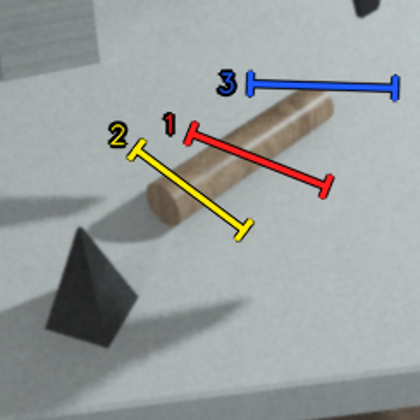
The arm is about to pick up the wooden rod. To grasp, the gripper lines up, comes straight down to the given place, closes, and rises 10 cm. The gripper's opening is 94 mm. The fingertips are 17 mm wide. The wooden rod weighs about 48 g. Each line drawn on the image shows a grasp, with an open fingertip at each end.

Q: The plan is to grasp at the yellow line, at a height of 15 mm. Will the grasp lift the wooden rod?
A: Yes
